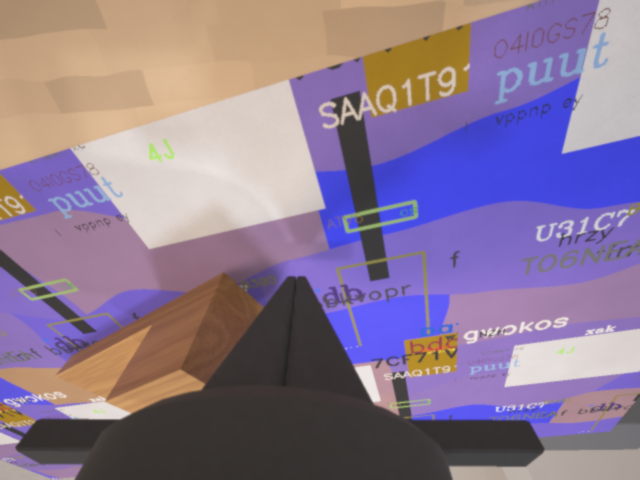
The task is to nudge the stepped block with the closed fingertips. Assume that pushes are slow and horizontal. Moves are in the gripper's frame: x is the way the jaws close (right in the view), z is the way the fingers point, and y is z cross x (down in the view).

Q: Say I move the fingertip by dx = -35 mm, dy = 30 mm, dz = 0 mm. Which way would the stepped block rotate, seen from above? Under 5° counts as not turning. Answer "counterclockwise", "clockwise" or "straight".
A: straight

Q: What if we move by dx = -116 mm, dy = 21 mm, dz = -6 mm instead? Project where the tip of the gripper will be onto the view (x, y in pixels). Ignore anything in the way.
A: (15, 332)

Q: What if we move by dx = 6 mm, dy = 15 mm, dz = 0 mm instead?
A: (315, 310)

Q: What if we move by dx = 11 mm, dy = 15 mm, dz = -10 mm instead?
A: (327, 331)
